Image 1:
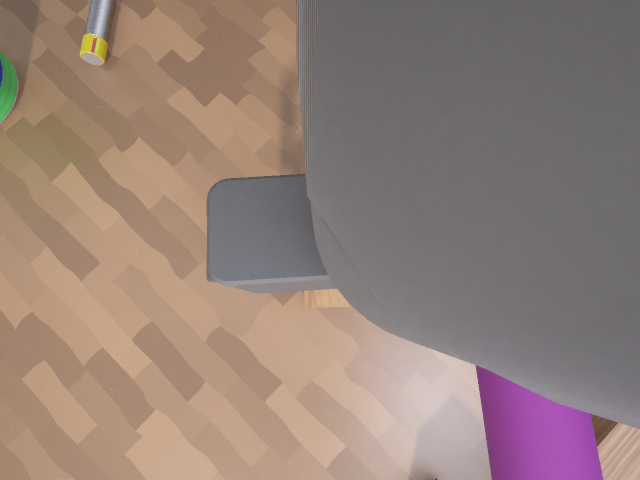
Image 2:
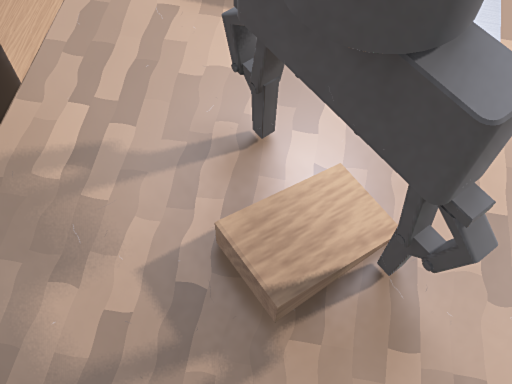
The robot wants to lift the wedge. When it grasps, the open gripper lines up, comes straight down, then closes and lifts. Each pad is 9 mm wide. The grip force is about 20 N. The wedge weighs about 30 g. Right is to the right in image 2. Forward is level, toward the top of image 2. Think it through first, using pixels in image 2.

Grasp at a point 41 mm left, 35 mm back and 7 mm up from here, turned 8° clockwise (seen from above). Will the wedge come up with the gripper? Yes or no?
Open fingertips: (199, 176) and (290, 332)
Their height above the table: 13 mm
Way in: clear.
The fingers overlap it by 9 mm from their tips.
Width at the pads: 48 mm
Once gripped, the pads press on it head-on.
Weight: about 30 g
Center of mass: (295, 242), 27 mm horizontally from the middle of where it's gripped
The pads can hold that.
Answer: Yes
